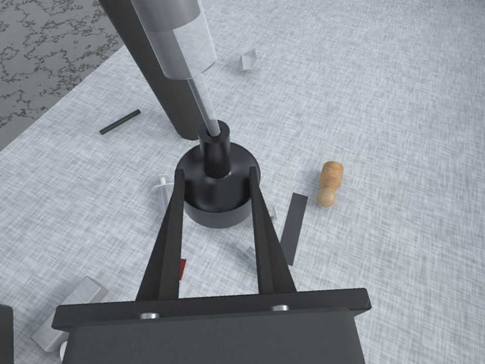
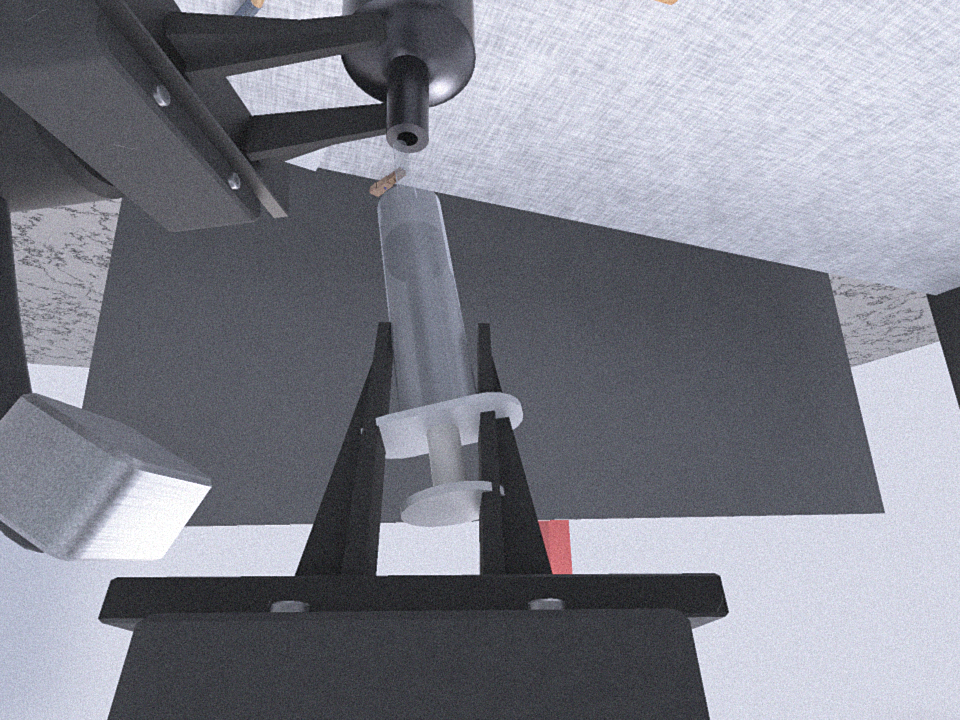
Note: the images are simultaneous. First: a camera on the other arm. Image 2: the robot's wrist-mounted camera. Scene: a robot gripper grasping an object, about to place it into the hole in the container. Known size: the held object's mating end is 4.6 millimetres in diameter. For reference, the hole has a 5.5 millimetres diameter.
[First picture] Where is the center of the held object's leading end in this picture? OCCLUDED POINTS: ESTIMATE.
(215, 132)

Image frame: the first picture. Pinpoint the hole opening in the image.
(213, 131)

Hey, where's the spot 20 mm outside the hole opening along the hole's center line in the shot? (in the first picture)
(209, 84)

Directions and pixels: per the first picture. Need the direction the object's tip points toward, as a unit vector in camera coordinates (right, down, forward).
[0.21, 0.63, 0.75]

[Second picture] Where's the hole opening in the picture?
(407, 138)

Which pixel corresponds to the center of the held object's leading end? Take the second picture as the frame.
(399, 146)

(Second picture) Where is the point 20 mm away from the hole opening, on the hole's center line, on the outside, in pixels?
(406, 203)

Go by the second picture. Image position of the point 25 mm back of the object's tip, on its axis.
(409, 210)

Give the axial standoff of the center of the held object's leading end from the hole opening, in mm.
1.6

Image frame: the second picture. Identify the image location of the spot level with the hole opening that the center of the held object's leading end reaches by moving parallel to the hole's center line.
(399, 141)

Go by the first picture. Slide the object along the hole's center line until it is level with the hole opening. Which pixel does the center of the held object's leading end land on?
(215, 135)

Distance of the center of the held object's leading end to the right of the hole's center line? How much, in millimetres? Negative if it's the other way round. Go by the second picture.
-2.0

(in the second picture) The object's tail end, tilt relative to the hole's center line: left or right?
Right

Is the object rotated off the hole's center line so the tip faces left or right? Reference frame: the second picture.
Left

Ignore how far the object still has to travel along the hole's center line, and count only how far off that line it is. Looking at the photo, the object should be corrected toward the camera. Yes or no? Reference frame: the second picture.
Yes

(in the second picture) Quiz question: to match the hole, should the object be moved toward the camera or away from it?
Toward it

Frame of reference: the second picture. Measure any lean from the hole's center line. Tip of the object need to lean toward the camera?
Yes

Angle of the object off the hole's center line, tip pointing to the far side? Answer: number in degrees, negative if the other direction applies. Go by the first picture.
-10.8

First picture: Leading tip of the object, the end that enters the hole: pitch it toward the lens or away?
Away

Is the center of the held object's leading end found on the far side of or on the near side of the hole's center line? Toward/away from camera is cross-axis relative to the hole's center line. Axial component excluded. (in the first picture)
Near side

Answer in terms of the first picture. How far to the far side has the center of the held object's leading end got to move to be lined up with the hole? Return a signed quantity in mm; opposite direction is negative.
2.2
